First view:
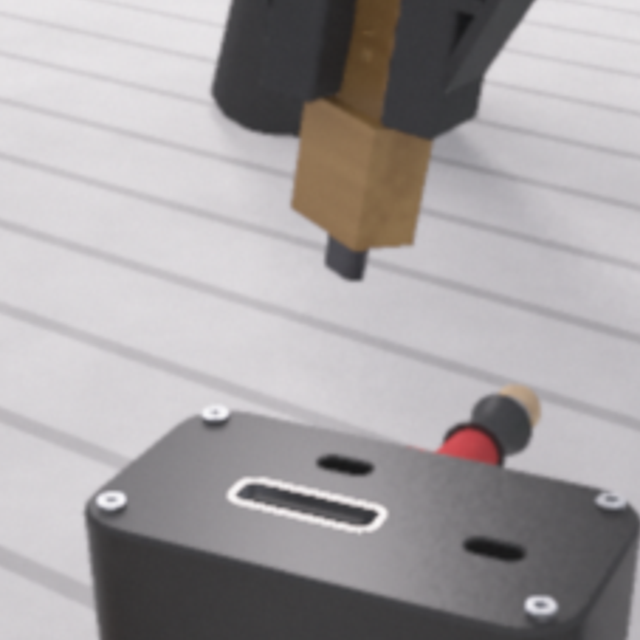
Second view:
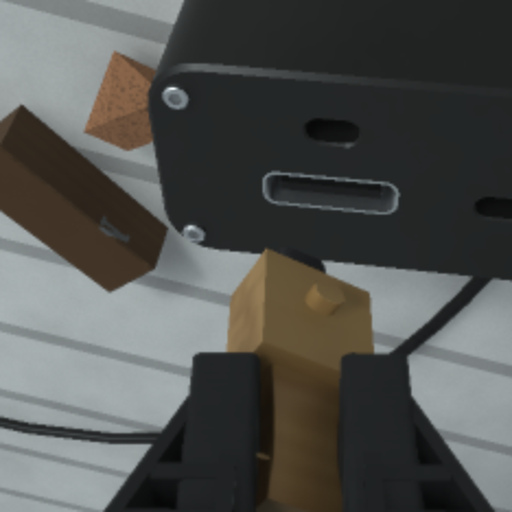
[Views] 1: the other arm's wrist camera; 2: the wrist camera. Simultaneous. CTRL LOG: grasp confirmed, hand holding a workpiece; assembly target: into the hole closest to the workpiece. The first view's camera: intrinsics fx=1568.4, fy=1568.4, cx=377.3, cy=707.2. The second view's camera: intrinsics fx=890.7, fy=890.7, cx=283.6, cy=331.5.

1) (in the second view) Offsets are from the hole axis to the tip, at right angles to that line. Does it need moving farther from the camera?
Yes.

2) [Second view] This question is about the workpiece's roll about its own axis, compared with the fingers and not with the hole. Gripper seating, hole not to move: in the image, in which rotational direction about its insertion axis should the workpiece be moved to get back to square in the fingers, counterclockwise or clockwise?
Counterclockwise

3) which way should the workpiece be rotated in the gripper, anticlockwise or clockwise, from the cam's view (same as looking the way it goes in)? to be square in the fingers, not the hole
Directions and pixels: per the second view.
anticlockwise

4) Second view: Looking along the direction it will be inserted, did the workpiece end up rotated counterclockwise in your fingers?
No

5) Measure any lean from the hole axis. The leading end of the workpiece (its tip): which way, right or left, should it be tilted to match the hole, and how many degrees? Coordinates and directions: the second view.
Right, 7°

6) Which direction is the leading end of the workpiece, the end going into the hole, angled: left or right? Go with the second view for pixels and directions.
left

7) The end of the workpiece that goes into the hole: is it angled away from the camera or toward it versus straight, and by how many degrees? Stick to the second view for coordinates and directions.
Away from the camera, 6°

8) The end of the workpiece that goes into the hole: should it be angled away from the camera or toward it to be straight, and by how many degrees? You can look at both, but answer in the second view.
Toward the camera, 6°

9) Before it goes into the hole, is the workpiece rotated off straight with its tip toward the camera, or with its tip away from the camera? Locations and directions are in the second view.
It's rotated with its tip away from the camera.

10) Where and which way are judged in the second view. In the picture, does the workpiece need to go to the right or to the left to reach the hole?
It needs to go to the right.

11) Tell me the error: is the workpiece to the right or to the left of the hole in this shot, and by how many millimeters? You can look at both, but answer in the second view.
To the left, 1 millimeter

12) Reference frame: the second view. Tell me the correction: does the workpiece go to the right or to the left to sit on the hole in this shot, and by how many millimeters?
To the right, 1 millimeter

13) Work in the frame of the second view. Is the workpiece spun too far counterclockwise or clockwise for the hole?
Clockwise

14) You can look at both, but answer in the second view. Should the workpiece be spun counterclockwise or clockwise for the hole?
Counterclockwise

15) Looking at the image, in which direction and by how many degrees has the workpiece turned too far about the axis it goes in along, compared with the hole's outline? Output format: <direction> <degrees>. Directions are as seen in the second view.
clockwise 30
